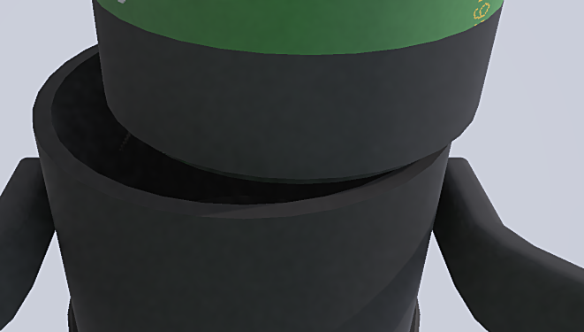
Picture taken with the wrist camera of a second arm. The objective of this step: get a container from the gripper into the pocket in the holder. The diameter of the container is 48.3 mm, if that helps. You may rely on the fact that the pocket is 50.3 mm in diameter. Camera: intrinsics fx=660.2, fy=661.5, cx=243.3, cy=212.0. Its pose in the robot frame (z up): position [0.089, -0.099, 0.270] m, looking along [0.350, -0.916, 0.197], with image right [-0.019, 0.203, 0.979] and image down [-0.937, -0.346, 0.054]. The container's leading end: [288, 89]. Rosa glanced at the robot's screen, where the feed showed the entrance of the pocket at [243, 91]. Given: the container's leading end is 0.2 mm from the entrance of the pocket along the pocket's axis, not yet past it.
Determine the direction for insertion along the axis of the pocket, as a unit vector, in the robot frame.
[-0.53, -0.83, 0.16]
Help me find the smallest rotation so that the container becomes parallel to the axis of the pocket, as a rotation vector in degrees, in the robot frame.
[0, 0, 0]
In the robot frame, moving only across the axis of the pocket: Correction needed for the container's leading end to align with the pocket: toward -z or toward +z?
-z
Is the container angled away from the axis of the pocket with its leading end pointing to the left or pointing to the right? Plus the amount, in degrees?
0°
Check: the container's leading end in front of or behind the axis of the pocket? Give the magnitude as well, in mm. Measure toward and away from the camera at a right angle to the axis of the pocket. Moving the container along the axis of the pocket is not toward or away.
Behind, 0.8 mm
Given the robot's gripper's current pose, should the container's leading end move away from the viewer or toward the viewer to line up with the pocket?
Toward
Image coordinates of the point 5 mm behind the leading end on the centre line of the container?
[290, 54]
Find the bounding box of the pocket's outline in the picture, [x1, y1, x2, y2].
[52, 21, 435, 203]
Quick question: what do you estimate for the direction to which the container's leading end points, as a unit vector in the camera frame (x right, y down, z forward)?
[0.00, 0.79, 0.61]
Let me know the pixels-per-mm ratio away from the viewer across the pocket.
3.5
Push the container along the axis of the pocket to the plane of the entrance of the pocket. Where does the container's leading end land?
[288, 90]
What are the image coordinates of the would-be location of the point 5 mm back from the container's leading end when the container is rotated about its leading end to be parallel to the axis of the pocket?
[290, 54]
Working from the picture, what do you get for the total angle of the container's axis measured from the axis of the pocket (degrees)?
0°
